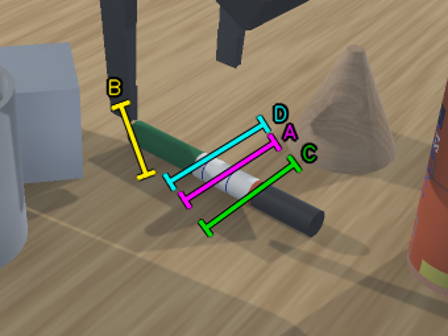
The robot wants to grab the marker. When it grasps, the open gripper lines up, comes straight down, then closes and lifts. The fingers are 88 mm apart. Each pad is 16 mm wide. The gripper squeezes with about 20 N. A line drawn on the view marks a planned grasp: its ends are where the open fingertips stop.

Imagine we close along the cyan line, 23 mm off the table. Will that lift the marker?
No
